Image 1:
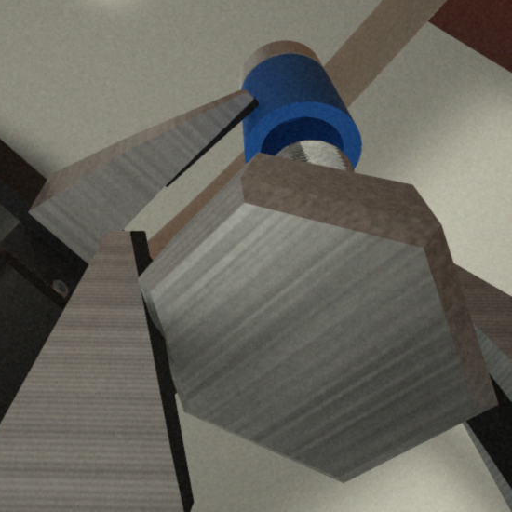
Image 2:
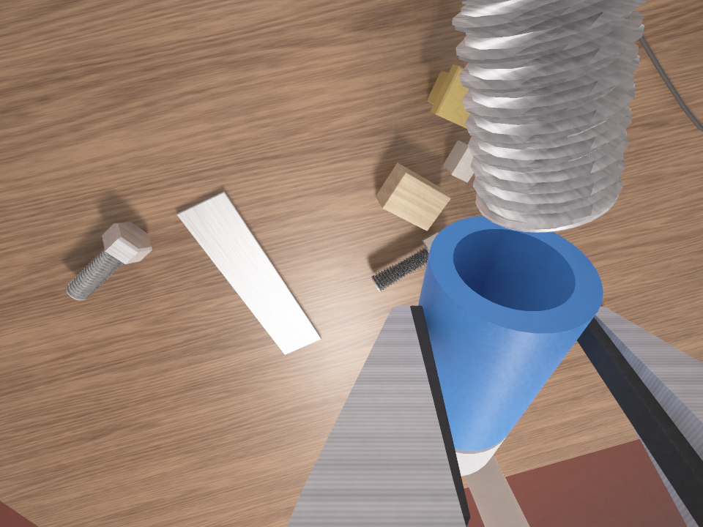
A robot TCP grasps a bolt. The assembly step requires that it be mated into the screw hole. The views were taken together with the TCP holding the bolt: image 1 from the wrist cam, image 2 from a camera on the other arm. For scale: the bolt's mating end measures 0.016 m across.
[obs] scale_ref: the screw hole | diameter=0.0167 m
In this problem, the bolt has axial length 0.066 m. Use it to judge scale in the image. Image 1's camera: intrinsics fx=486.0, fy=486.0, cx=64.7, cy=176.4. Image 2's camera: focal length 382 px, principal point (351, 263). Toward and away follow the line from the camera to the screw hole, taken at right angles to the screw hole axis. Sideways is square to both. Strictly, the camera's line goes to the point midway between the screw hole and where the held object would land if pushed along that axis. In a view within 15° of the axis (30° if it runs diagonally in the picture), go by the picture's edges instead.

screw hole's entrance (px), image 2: (512, 265)
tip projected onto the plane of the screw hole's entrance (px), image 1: (302, 151)
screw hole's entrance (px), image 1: (301, 151)
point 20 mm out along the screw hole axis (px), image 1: (314, 198)
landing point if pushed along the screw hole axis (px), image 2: (512, 264)
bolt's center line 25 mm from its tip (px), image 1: (306, 210)

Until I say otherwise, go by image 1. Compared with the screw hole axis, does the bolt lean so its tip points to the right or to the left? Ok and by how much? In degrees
4 degrees right
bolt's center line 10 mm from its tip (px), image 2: (542, 115)
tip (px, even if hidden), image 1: (309, 177)
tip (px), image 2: (542, 195)

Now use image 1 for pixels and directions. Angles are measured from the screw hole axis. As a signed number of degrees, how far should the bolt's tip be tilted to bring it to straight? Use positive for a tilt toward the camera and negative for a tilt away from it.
+19°

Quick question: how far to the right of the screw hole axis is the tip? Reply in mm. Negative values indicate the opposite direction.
0.3
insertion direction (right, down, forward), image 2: [-0.02, 0.72, 0.69]
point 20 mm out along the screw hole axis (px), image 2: (570, 130)

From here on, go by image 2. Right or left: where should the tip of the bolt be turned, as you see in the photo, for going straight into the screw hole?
left

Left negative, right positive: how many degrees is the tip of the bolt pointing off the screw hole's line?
18°
